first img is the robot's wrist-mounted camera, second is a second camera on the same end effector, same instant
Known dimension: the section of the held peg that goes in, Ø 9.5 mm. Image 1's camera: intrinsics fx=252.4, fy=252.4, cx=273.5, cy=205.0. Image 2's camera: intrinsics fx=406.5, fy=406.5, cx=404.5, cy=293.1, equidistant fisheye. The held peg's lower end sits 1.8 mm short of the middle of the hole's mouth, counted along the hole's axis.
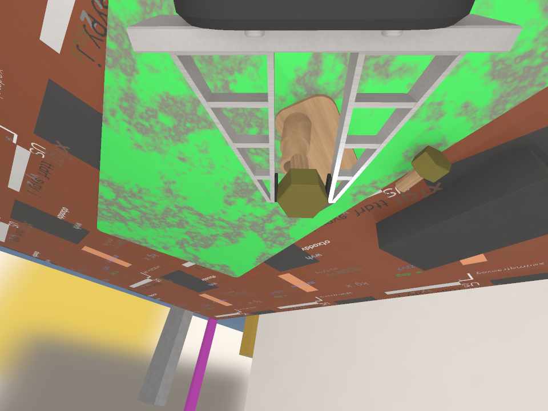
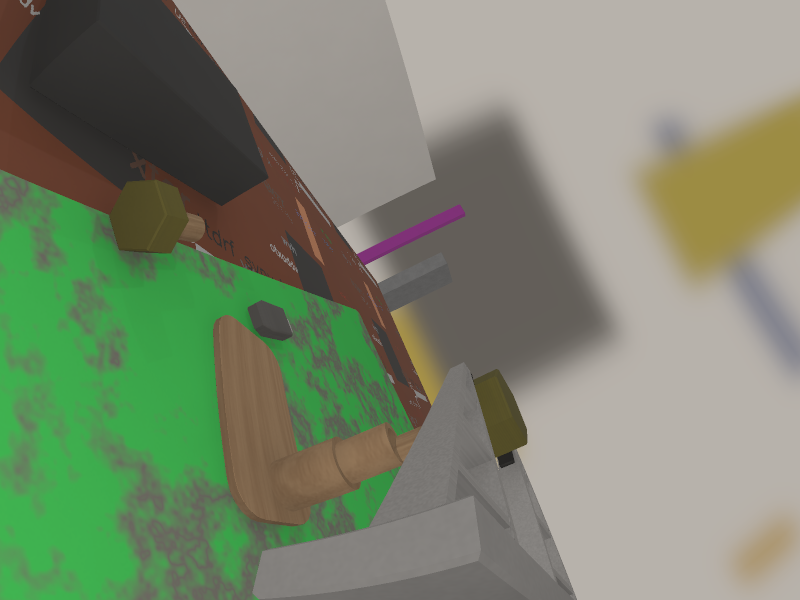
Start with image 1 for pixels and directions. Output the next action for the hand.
Tilt the held peg's tail end 5.9° left and 9.4° to the far side, pivoting on its tip. Move the held peg 3.1 mm left and 8.1 mm to the far side. Then guide it straight in.
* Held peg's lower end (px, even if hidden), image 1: x=298, y=159
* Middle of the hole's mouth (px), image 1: x=292, y=167
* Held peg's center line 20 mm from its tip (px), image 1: x=300, y=182
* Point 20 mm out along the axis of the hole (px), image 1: x=289, y=193
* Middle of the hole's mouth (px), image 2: x=395, y=443
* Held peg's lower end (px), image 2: x=399, y=452
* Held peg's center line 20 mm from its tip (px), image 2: x=462, y=427
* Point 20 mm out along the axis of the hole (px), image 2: x=455, y=416
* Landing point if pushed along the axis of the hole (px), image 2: x=393, y=454
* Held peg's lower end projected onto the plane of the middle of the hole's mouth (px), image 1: x=299, y=157
